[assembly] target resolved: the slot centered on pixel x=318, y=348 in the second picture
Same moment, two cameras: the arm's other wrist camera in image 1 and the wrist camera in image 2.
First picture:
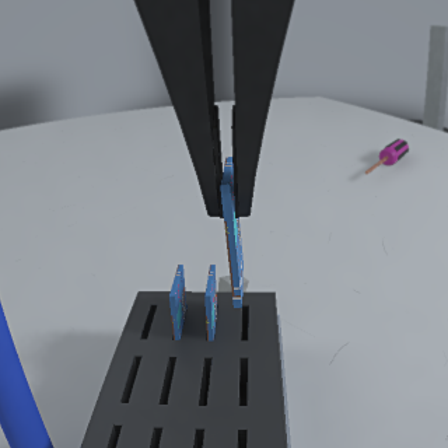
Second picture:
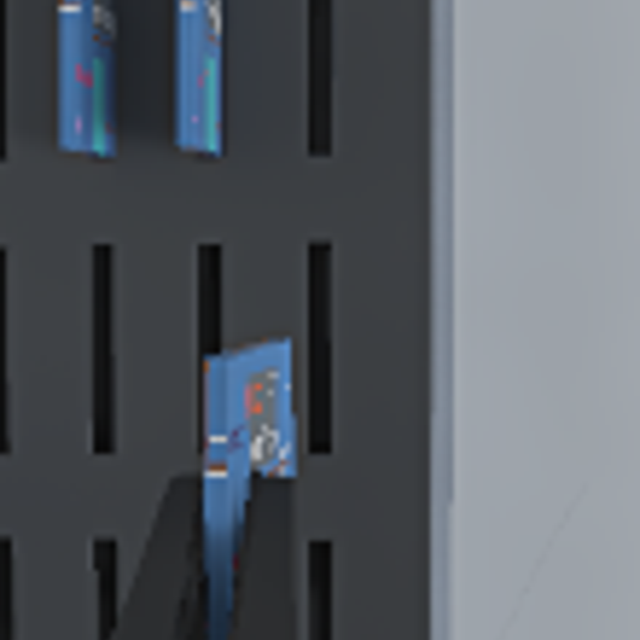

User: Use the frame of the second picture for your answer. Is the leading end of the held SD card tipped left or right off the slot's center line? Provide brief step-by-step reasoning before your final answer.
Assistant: Leading end at [282, 466]
30 mm back along its center line: [222, 507]
If it were straight, that would be at [250, 506]
The difference has a component of 28.8 px left
At about 12.38 px/mm, that's 28.8 / 12.38 = 2.3 mm
Its back end leans asin(2.3 / 30) = 4° that way, so its leading end points right
=> right
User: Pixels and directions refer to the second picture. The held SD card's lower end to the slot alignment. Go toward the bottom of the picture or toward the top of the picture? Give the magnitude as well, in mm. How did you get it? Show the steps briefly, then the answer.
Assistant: Leading end at [282, 466], slot at [318, 348]
Gap along the axis ≈ 42.2 mm
Pushed straight in, it lands at [312, 426]
Its miss has a component of 78.3 px toward the bottom of the picture
Scale that way ≈ 8.61 px/mm
Offset = 78.3 / 8.61 = 9.1 mm
=> up, 9.1 mm
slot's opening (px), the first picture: [243, 380]
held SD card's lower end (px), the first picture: [239, 284]
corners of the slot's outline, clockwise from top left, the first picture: [240, 357], [247, 357], [247, 405], [238, 405]
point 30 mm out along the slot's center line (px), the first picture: [242, 304]
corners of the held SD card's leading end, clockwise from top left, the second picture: [270, 339], [292, 339], [294, 590], [272, 590]
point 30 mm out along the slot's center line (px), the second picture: [298, 363]
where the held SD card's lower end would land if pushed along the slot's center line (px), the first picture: [240, 398]
